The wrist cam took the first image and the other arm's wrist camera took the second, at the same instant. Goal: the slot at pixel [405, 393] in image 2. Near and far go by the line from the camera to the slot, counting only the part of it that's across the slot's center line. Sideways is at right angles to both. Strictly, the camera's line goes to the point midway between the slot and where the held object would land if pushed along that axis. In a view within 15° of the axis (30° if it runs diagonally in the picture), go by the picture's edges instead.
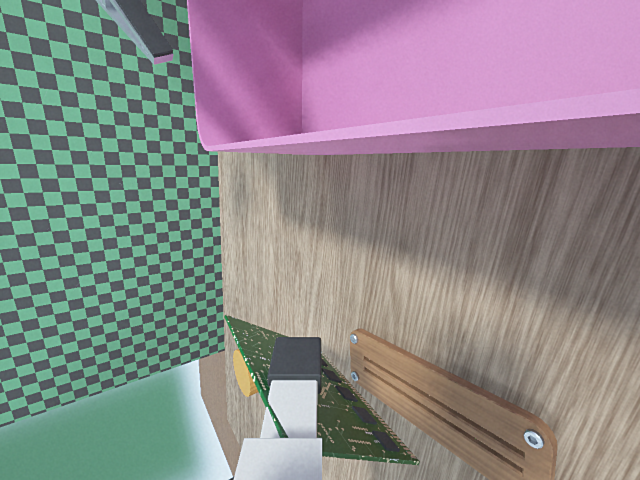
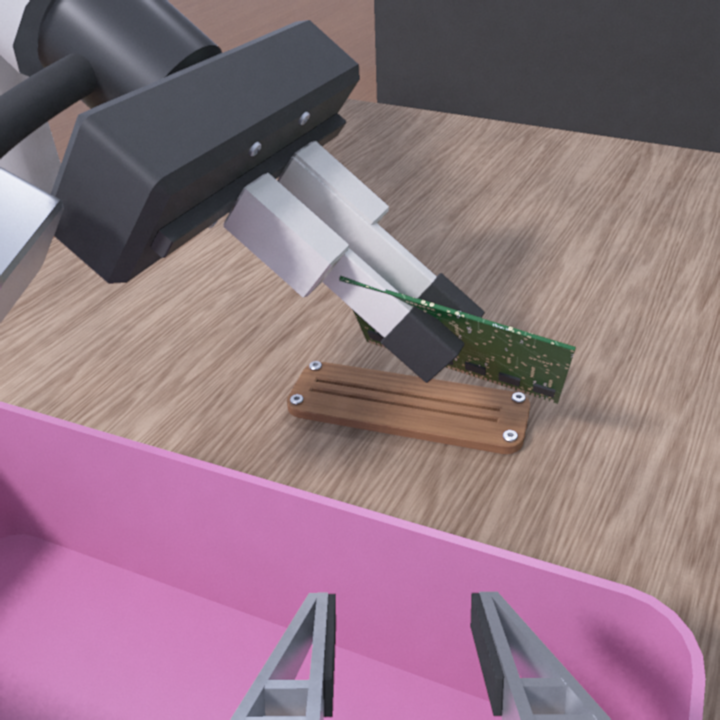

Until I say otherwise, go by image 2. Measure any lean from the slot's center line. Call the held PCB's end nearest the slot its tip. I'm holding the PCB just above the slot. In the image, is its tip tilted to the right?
Yes
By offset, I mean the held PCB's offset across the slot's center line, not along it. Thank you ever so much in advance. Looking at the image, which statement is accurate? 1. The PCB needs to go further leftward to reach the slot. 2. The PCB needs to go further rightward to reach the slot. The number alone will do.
1
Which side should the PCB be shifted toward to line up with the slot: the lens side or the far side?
the far side
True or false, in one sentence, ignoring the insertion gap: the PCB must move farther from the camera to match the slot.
True, it must move farther from the camera.
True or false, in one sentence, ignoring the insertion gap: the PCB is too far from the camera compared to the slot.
False, it is not too far from the camera.
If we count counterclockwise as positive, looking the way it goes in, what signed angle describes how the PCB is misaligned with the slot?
-8°
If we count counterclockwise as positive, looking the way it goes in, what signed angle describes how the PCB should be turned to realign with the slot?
8°
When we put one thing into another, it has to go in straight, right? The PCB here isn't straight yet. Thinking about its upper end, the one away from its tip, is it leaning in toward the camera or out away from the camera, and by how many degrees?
In toward the camera, 34 degrees.
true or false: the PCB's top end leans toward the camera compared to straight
true
